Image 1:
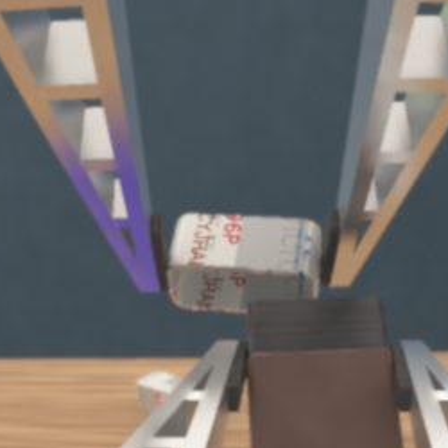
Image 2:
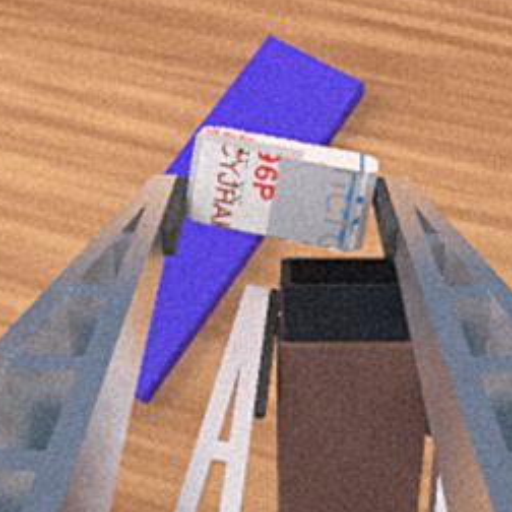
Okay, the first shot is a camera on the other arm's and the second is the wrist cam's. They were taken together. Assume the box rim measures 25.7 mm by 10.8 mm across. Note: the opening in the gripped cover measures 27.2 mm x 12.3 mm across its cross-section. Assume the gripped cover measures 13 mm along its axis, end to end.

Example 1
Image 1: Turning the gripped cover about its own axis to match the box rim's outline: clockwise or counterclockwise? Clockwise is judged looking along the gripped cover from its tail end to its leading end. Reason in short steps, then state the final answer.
Across its leading end, its midline runs from (168, 287) to (315, 295)
Matched to the box rim, that would run from (167, 283) to (315, 300)
So it's rolled about 6° clockwise
Final answer: Counterclockwise
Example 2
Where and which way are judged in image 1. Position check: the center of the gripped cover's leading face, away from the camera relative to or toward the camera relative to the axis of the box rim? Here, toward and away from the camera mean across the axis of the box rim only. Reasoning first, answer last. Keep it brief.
Image 1: leading end at (241, 291), box rim at (313, 311)
Image 2: leading end at (274, 225), box rim at (356, 271)
Let g be the gap along the axis, d the offset away from image 1's camera, and s the offset to the right in image 1
s ≈ -14.0 mm
In image 1 it looks 5.1 mm out along the axis: 0.9 g - 0.44 d - 0.02 s = 5.1
In image 2 it looks 7.2 mm out along the axis: 0.89 g + 0.45 d + 0.01 s = 7.2
Solving: g = 6.8 mm, d = 2.9 mm
Final answer: Away
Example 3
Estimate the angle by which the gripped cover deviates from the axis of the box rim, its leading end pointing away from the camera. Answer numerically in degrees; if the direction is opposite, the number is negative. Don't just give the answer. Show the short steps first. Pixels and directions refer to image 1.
Leading end at (241, 291)
10 mm back along its center line: (247, 253)
If it were straight, that would be at (239, 248)
The difference has a component of 3.9 px away from the camera
At about 2.48 px/mm, that's 3.9 / 2.48 = 1.6 mm
Its tail end leans asin(1.6 / 10) = 9° that way, so its leading end points toward the camera
Final answer: -9
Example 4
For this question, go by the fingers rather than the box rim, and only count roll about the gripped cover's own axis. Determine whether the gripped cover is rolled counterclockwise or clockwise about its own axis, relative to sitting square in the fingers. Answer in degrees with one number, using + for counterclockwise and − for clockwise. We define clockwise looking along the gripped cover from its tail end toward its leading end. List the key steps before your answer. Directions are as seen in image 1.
Across its leading end, its midline runs from (168, 287) to (315, 295)
Square in the fingers, that would run from (167, 283) to (315, 299)
So it's rolled about 5° clockwise
Final answer: -5
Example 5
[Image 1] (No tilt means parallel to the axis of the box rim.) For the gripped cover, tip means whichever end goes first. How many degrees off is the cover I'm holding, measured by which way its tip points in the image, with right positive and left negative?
-9°
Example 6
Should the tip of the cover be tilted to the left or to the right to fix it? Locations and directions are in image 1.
The tip should be tilted to the right.
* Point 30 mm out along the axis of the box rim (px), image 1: (302, 184)
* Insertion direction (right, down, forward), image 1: [0.08, 0.87, -0.49]
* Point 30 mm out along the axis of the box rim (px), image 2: (361, 99)
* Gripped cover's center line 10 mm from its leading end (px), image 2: (284, 168)
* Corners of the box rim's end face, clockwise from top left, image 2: (280, 257), (427, 256), (436, 285), (279, 286)
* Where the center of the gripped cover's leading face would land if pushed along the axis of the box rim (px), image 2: (274, 261)
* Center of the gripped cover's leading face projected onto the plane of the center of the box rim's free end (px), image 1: (242, 322)
